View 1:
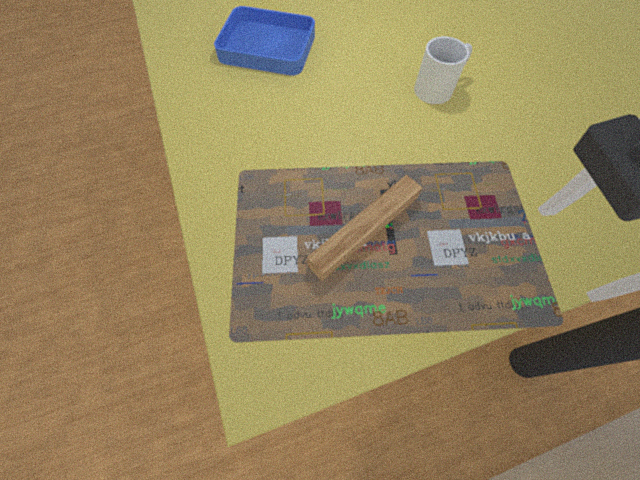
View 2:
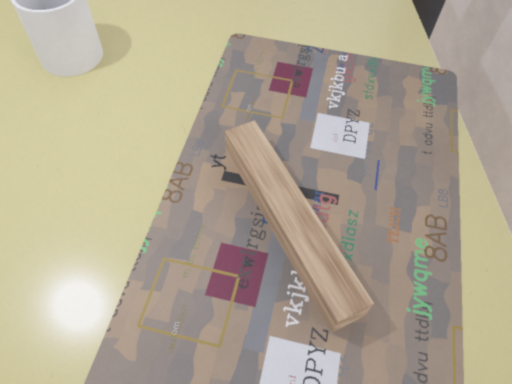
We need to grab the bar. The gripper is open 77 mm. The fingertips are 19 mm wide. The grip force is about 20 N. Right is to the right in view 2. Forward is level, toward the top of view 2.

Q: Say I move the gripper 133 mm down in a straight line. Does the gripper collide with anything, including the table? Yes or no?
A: No
